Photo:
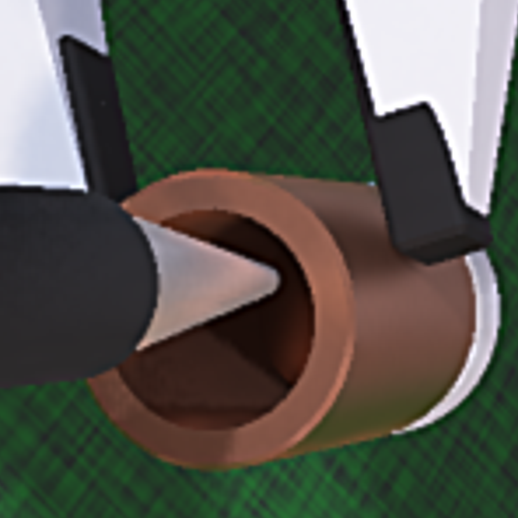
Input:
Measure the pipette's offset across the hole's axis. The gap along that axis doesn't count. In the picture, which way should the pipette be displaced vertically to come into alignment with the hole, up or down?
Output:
Down
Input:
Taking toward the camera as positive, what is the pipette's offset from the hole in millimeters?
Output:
4.4 mm
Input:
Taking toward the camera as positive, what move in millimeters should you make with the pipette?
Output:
-4.4 mm
